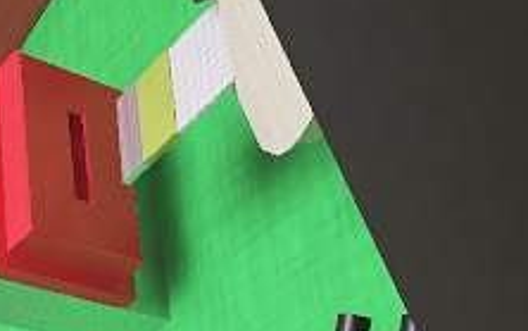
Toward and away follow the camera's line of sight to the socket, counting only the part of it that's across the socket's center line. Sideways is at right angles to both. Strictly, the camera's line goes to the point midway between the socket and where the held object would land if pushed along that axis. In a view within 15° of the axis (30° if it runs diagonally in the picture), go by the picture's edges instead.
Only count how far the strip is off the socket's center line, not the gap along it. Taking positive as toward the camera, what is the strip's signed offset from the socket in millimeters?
+6.3 mm

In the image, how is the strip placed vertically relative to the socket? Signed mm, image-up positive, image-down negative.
-2.4 mm

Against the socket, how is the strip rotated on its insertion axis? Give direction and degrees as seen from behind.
Clockwise 3°

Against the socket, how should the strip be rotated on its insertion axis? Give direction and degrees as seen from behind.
Anticlockwise 3°
